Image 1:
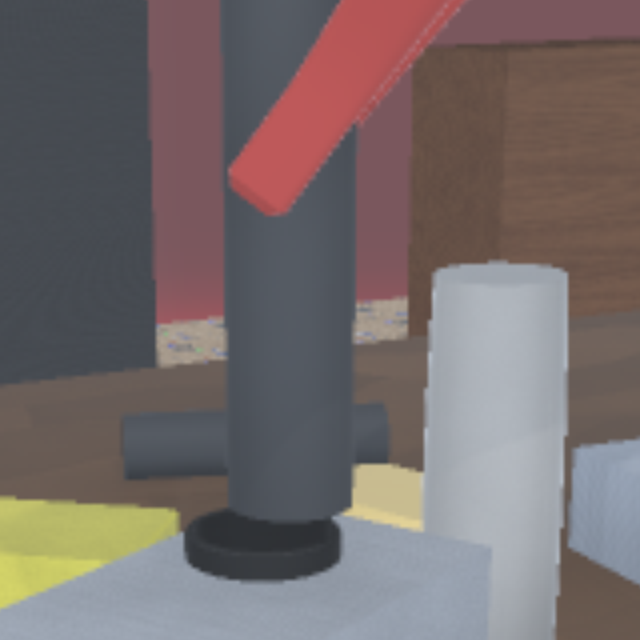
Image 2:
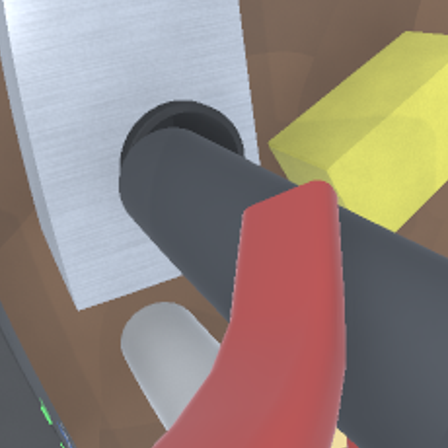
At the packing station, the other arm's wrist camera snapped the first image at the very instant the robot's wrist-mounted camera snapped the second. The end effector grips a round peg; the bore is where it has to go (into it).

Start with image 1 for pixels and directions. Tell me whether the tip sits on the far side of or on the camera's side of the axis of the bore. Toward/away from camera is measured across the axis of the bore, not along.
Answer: Camera's side
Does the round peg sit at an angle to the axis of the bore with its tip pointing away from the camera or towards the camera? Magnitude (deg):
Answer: 0.0°
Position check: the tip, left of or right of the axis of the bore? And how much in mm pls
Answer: Right, 5 mm
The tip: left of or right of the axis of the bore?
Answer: Right
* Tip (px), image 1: (289, 502)
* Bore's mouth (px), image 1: (262, 528)
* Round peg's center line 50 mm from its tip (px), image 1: (289, 215)
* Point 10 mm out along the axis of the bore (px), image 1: (262, 475)
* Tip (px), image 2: (170, 180)
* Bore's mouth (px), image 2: (188, 167)
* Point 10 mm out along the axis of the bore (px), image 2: (206, 179)
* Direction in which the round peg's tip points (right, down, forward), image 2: [-0.54, -0.19, 0.82]
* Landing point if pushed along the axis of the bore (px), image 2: (160, 173)
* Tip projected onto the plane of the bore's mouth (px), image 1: (289, 535)
